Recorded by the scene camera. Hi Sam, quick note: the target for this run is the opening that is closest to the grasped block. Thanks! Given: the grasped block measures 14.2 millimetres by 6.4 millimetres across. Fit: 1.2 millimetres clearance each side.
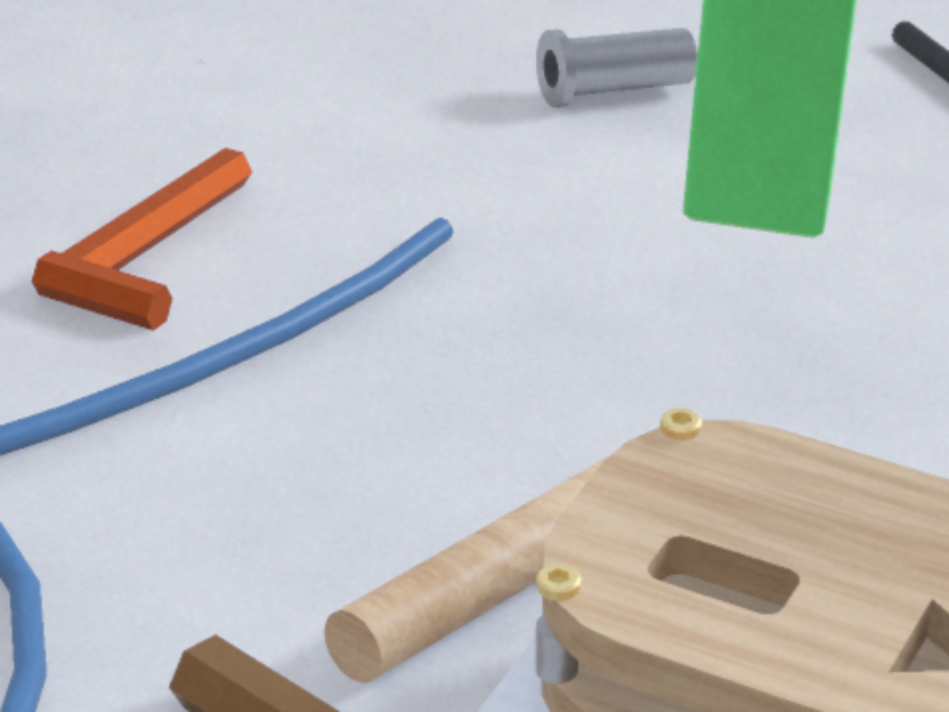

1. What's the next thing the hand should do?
Tilt the grasped block's rear end 2 deg left, pivoting on its leading end. Twist it 15 deg clockwise, as seen from its rear end. Move the grasped block 5.4 mm away from the camera. Then slide it straight in.
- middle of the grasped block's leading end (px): (755,217)
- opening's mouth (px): (723,574)
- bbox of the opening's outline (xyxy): [641, 531, 805, 619]
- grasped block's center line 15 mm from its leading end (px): (770,84)
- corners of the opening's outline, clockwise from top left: (673,531), (805,574), (776,619), (641,574)
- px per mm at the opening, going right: 8.8
